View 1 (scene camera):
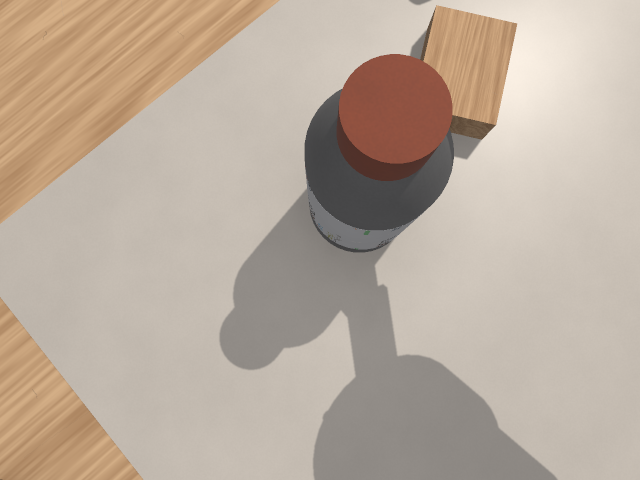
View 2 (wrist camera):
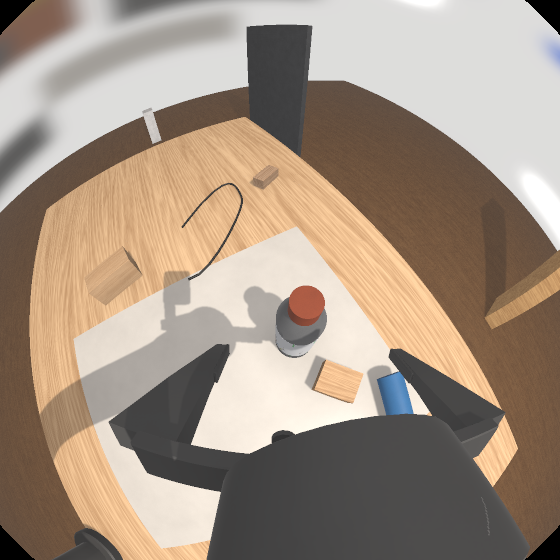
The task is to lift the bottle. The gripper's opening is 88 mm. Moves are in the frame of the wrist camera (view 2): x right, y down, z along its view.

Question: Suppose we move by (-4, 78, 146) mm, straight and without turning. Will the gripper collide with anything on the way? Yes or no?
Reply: Yes

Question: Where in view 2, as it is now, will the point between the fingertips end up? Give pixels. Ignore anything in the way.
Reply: (291, 377)

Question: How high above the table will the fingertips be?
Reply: 0 mm

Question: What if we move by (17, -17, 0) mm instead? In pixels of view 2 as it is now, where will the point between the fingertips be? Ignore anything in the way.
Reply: (346, 322)

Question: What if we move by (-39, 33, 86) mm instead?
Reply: (256, 358)
